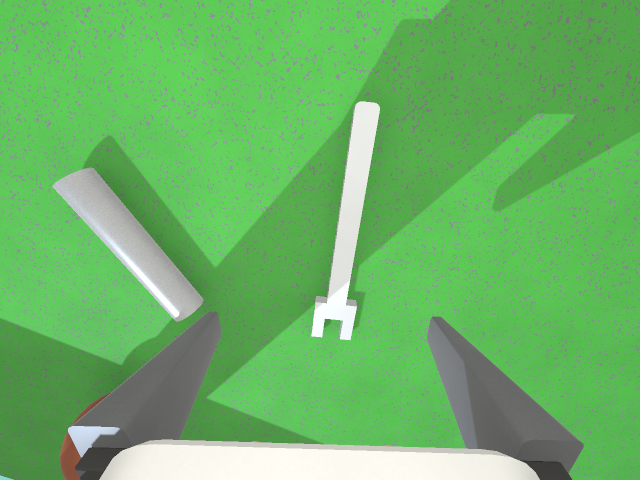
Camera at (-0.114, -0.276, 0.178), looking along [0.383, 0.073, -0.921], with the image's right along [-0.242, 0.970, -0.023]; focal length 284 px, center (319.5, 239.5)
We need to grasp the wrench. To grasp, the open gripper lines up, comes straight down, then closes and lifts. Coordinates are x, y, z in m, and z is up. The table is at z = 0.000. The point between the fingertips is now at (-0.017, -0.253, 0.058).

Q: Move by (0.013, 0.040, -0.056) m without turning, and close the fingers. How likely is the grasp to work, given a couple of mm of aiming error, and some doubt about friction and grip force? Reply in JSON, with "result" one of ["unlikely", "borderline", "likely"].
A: {"result": "likely"}

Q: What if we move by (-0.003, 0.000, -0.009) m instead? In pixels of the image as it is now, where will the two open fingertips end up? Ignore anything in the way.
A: (225, 308) and (425, 313)

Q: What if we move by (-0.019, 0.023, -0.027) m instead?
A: (277, 276) and (462, 280)

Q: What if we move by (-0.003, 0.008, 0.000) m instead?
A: (235, 321) and (445, 326)

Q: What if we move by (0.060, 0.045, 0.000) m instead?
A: (282, 413) and (460, 418)
